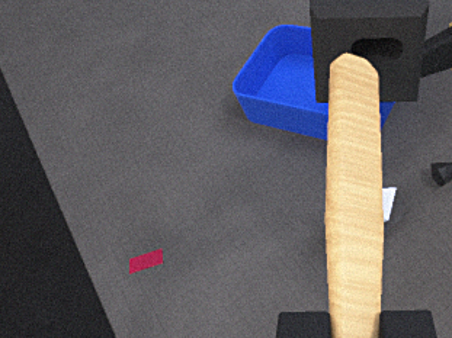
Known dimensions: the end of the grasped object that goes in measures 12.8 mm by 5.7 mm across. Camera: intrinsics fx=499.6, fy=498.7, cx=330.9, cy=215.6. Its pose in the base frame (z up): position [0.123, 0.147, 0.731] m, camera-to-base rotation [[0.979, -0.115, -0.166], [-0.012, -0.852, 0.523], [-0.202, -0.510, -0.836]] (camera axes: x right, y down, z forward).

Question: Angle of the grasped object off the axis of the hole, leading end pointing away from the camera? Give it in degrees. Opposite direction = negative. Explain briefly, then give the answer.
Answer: Leading end at (354, 61)
50 mm back along its center line: (354, 231)
If it were straight, that would be at (356, 212)
The difference has a component of 21.0 px farther from the camera
At about 3.11 px/mm, that's 21.0 / 3.11 = 6.8 mm
Its rear end leans asin(6.8 / 50) = 8° that way, so its leading end points closer to the camera
Answer: -8
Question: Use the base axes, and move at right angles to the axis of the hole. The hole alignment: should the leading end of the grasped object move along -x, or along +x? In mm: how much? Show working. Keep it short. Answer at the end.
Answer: Move right ≈ 6.0 mm, along [0.99, -0.02, -0.11]
Move farther from the camera ≈ 0.6 mm, along [-0.11, -0.13, -0.98]
x: 6.0 × 0.99 + 0.6 × -0.11 = 5.9 mm
Answer: +x, 5.9 mm
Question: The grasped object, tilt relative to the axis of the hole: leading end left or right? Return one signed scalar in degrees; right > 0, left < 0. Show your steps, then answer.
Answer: Leading end at (354, 61)
50 mm back along its center line: (354, 231)
If it were straight, that would be at (356, 212)
The difference has a component of 3.4 px left
At about 5.04 px/mm, that's 3.4 / 5.04 = 0.7 mm
Its rear end leans asin(0.7 / 50) = 1° that way, so its leading end points right
Answer: 1
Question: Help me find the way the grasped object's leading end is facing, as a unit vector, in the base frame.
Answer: [0.03, 1.00, 0.00]
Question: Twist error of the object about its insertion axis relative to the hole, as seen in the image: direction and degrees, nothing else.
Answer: clockwise 24°
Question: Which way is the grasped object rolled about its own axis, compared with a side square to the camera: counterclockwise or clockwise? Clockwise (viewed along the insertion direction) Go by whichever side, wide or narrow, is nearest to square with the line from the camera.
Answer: Clockwise
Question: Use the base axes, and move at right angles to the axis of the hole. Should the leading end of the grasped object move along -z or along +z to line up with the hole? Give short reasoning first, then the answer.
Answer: Move right ≈ 6.0 mm, along [0.99, -0.02, -0.11]
Move farther from the camera ≈ 0.6 mm, along [-0.11, -0.13, -0.98]
z: 6.0 × -0.11 + 0.6 × -0.98 = -1.2 mm
Answer: -z
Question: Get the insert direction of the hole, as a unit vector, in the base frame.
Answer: [0.01, 0.99, -0.13]
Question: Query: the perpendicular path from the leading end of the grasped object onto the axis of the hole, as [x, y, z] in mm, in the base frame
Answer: [5.8, -0.2, -1.3]
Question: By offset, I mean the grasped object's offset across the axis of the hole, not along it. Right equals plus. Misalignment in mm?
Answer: -6.0 mm
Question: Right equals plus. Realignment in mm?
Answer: 6.0 mm
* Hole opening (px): (376, 49)
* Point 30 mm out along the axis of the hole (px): (381, 125)
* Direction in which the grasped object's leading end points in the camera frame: [0.02, -0.86, 0.52]
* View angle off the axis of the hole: 33 degrees
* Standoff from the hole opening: 5.3 mm
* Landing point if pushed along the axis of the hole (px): (354, 49)
